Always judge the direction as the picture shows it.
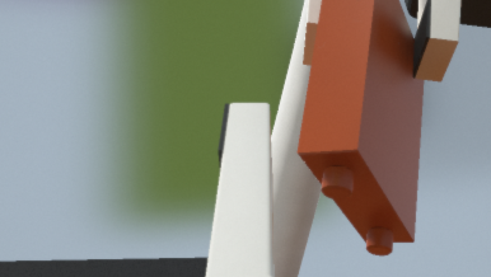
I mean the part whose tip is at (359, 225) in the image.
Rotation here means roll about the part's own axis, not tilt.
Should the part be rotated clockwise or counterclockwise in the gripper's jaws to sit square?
clockwise
